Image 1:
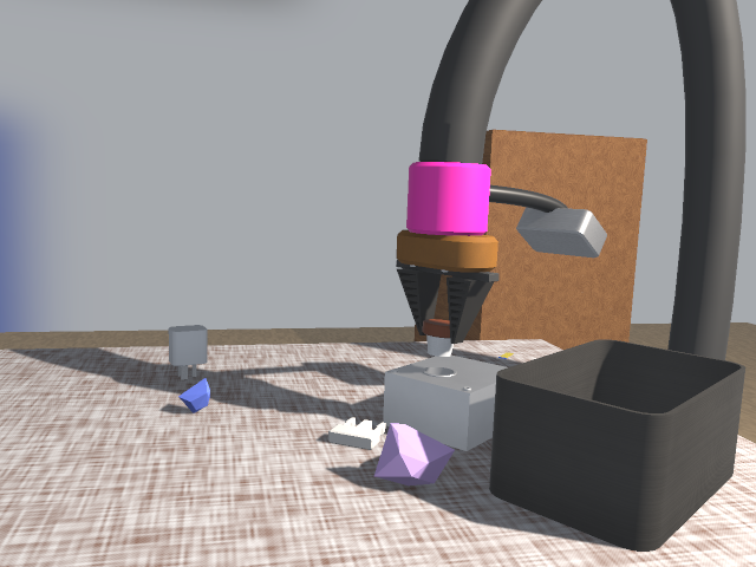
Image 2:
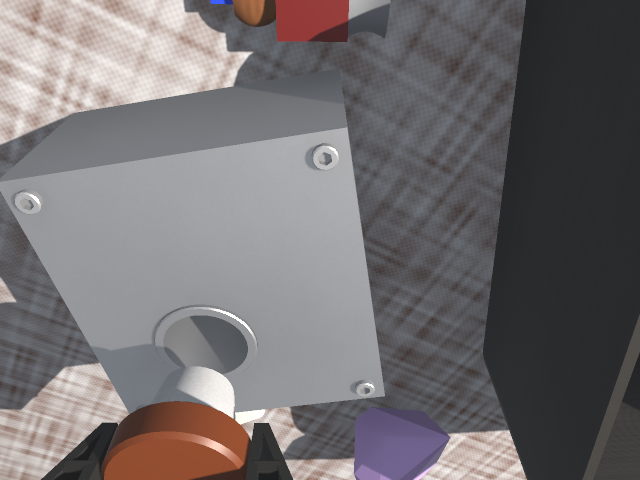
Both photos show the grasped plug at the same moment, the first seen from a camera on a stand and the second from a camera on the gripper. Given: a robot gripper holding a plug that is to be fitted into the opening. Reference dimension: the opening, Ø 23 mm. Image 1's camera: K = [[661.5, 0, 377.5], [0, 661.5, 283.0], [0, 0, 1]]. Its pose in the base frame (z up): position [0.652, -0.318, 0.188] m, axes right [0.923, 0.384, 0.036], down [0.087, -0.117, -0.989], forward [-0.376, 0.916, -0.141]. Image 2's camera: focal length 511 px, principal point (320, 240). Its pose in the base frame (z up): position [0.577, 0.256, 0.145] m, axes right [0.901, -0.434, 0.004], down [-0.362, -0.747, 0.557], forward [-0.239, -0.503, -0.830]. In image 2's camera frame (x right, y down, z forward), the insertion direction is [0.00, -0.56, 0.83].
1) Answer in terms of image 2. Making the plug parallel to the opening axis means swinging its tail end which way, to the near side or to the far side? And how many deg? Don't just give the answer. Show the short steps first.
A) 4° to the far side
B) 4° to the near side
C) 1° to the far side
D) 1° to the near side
If it were straight, the plug would be seen about 52° from end-on
It's seen about 48° from end-on
Its tail end leans 52 - 48 = 4° to the near side, so its leading end points to the far side
Final answer: A
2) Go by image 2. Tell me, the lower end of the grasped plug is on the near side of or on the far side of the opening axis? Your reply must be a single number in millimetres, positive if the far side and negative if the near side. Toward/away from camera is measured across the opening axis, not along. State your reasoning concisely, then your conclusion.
Image 2: leading end at (197, 393), opening at (205, 346)
Image 1: leading end at (439, 354), opening at (439, 370)
Let g be the gap along the axis, d the offset away from image 2's camera, and s the offset to the right in image 2
s ≈ 0.9 mm
In image 2 it looks 11.5 mm out along the axis: 0.73 g + 0.68 d = 11.5
In image 1 it looks 13.2 mm out along the axis: 0.96 g - 0.14 d - 0.23 s = 13.2
Solving: g = 14.2 mm, d = 1.7 mm
Final answer: 1.7
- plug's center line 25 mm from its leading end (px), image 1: (442, 323)
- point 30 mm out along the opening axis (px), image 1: (441, 334)
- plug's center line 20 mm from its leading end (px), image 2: (181, 462)
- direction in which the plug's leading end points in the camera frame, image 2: [-0.02, -0.50, 0.87]
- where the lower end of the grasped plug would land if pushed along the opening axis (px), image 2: (207, 351)
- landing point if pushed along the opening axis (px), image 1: (438, 371)
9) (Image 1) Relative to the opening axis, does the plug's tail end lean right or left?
right
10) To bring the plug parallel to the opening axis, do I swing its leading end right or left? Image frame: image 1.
right
